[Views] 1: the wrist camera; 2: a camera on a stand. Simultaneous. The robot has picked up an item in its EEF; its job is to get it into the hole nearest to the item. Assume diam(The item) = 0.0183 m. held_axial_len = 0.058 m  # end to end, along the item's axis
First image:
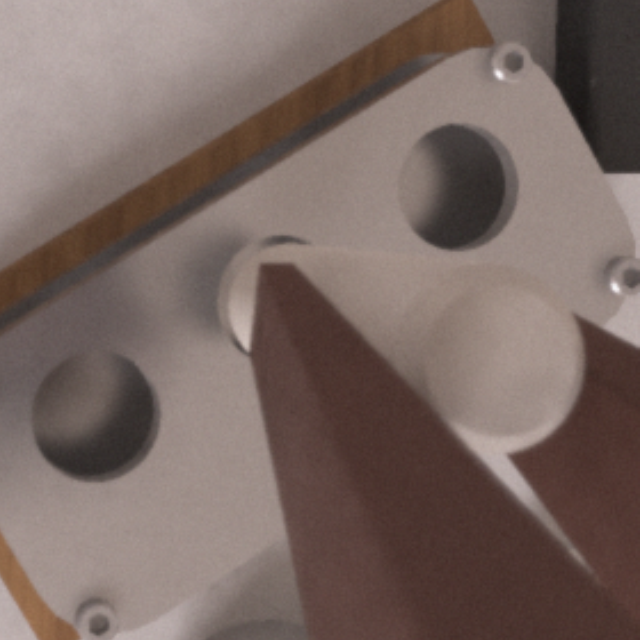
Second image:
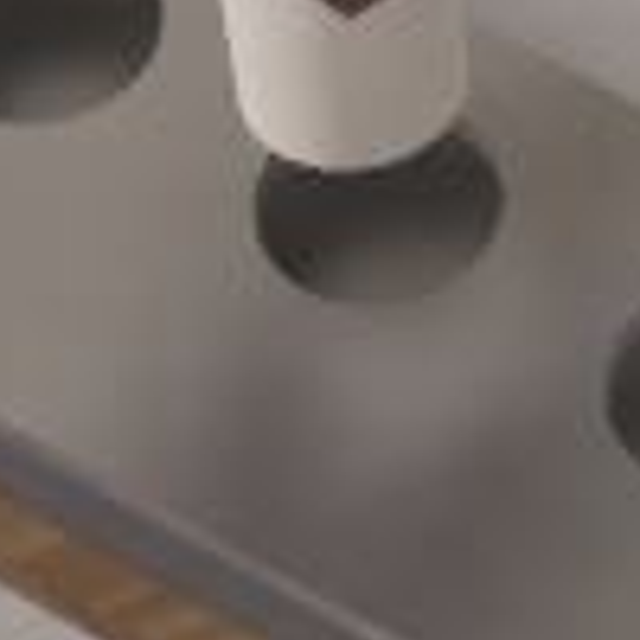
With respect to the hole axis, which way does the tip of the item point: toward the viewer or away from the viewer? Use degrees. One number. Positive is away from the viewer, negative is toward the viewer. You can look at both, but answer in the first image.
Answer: 7
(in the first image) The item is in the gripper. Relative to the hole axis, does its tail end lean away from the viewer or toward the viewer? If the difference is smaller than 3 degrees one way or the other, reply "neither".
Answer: toward
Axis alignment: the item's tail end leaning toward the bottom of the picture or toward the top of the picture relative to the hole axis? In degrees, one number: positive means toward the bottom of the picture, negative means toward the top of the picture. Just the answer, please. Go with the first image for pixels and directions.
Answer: -1
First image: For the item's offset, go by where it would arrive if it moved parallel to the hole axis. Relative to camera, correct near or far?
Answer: Far
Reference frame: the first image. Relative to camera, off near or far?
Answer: Near
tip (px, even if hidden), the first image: (286, 305)
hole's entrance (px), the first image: (280, 300)
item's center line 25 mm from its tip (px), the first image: (356, 323)
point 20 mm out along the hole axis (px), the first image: (344, 321)
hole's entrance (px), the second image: (378, 199)
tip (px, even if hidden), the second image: (356, 98)
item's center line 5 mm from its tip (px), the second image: (349, 57)
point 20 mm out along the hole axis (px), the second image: (350, 60)
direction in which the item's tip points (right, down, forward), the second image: [-0.01, 0.67, 0.75]
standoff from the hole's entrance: 9.6 mm
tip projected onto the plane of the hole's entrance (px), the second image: (369, 164)
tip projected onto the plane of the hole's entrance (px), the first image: (259, 295)
